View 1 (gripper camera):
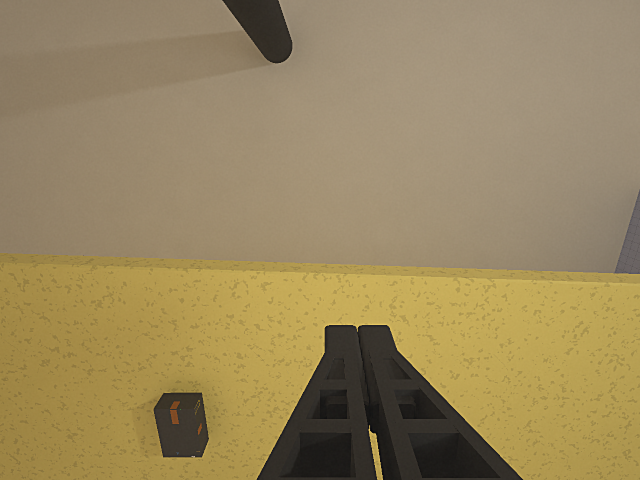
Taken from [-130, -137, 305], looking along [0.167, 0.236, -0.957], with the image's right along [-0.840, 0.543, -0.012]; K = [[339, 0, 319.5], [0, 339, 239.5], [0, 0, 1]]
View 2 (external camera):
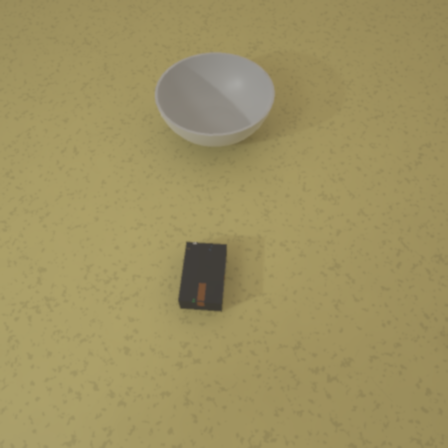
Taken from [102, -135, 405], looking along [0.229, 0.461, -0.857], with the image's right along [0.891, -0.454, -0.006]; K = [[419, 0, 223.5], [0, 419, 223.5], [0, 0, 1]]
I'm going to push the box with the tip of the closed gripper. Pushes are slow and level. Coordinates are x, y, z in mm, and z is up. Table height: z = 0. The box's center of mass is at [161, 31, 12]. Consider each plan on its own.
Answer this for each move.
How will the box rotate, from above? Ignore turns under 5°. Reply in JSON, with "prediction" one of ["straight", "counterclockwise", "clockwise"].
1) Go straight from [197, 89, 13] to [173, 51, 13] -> {"prediction": "straight"}
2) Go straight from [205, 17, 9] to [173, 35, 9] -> {"prediction": "counterclockwise"}
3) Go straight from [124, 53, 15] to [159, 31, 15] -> {"prediction": "straight"}
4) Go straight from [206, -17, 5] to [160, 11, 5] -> {"prediction": "clockwise"}
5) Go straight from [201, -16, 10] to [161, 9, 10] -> {"prediction": "clockwise"}
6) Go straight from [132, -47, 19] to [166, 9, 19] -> {"prediction": "counterclockwise"}
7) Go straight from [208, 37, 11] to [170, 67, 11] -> {"prediction": "counterclockwise"}
